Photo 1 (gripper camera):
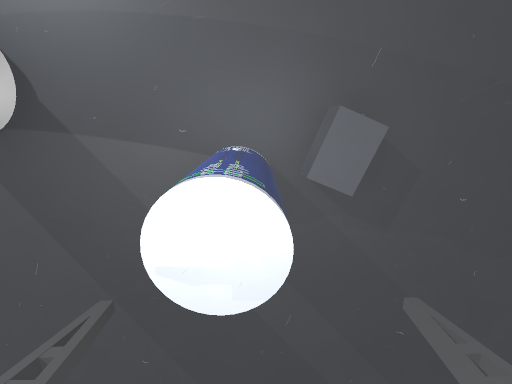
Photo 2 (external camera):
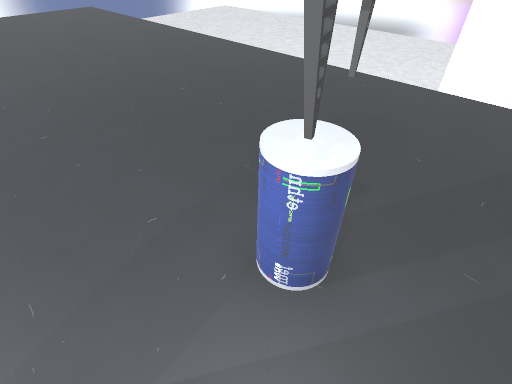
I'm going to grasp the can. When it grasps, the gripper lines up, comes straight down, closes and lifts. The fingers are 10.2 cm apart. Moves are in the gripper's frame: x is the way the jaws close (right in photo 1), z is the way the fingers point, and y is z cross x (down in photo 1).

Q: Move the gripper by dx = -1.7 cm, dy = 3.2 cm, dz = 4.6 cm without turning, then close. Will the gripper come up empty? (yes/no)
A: yes
